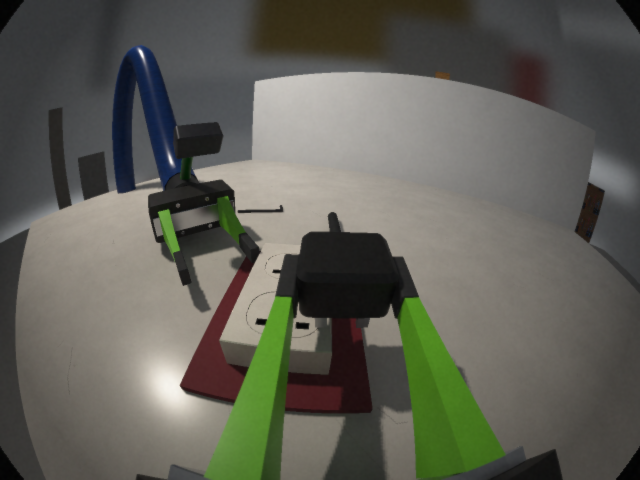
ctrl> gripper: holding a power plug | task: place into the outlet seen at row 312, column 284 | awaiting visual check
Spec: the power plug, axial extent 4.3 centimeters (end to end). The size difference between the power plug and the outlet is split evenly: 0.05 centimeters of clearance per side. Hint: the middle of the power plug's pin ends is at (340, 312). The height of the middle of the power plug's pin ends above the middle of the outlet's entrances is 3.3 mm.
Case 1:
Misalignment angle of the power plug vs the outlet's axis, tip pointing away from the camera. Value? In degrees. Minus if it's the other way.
8
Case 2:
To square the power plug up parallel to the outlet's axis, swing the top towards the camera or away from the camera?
Away
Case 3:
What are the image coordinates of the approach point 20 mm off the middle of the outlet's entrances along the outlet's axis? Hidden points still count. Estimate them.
(283, 284)
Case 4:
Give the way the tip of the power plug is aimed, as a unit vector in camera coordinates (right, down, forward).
[-0.01, 0.84, 0.55]
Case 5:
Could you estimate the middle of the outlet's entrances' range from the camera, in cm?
13.8 cm
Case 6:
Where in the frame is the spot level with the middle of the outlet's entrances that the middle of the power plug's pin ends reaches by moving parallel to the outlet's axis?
(339, 316)
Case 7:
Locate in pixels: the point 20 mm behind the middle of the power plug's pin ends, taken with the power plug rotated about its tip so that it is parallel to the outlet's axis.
(345, 283)
